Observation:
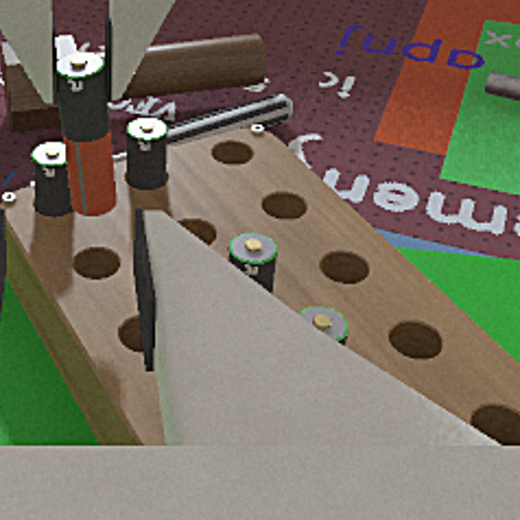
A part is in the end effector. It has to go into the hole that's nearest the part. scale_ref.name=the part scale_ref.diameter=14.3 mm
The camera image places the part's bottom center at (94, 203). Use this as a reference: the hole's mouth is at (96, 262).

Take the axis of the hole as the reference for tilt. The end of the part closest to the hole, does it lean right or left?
It leans right.
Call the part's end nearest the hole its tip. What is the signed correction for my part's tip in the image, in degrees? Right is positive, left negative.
-3.7°
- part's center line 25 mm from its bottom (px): (87, 137)
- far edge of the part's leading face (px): (93, 189)
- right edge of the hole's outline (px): (119, 262)
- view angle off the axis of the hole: 48.9°
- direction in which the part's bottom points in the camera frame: [0.10, 0.79, 0.61]
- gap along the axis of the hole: 23.9 mm
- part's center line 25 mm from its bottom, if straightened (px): (92, 136)
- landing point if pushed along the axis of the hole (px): (95, 261)
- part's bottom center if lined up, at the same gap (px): (95, 204)
